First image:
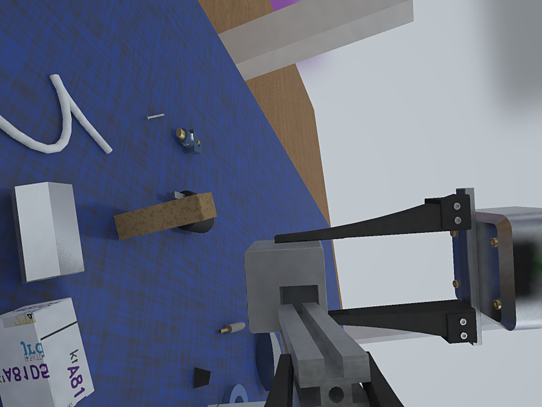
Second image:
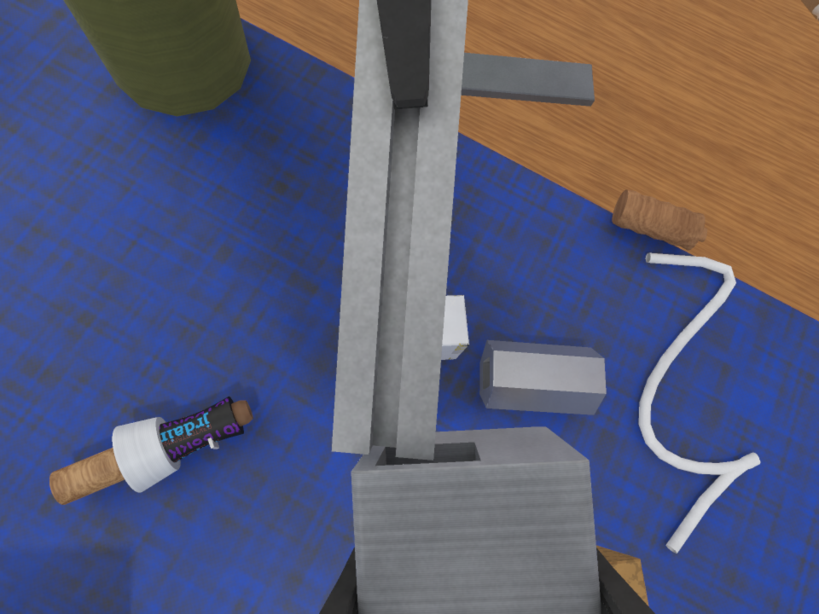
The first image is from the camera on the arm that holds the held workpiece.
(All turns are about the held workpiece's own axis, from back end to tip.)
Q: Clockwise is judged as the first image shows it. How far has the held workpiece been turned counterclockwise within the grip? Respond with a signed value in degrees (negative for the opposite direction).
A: +0.5
